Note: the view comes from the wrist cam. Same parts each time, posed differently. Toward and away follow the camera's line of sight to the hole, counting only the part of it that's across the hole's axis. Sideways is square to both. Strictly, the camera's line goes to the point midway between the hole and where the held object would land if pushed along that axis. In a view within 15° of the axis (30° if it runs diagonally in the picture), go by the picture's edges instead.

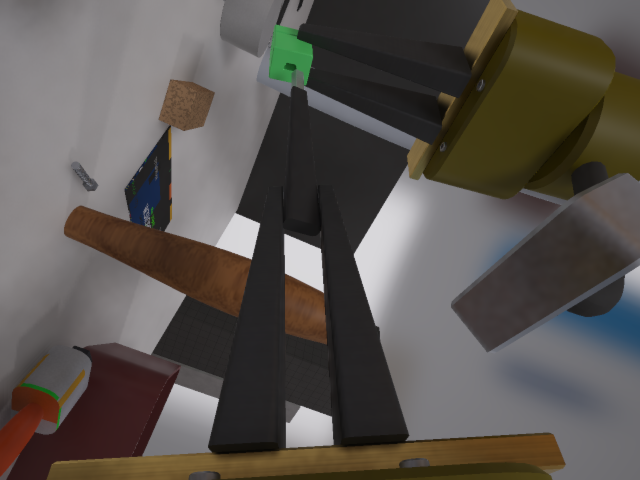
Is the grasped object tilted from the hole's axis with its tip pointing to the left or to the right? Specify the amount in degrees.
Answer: 0°
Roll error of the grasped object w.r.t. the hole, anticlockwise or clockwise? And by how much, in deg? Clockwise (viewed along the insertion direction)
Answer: Clockwise, 12°
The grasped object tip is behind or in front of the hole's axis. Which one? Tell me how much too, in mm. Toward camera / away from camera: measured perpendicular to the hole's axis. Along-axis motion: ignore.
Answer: In front, 1.1 mm
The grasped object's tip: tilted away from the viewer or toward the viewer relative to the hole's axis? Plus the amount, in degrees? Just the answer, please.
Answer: Toward, 2°
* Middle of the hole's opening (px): [290, 67]
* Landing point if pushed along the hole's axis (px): [298, 64]
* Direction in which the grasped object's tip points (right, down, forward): [-0.05, -0.79, 0.61]

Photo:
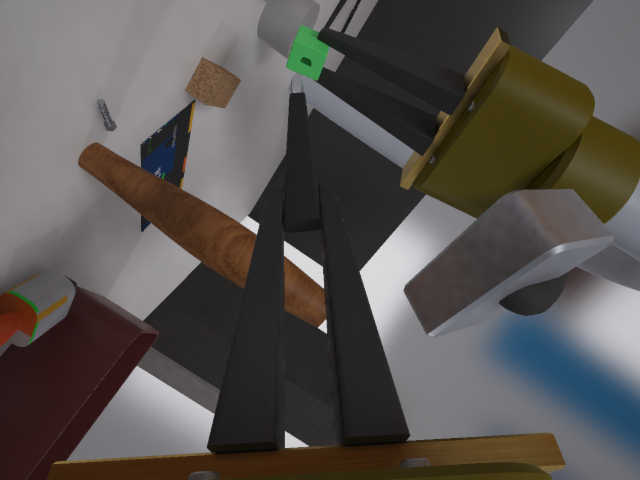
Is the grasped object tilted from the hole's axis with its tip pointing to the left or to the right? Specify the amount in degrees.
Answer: Left, 10°
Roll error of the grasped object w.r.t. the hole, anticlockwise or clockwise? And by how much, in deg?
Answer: Anticlockwise, 24°
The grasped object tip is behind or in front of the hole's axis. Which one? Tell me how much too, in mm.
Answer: In front, 4.8 mm
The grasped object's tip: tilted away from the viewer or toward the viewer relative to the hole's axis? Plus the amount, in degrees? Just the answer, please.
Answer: 0°
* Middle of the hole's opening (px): [306, 61]
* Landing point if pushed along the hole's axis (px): [306, 51]
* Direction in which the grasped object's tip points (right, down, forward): [-0.06, -0.77, 0.64]
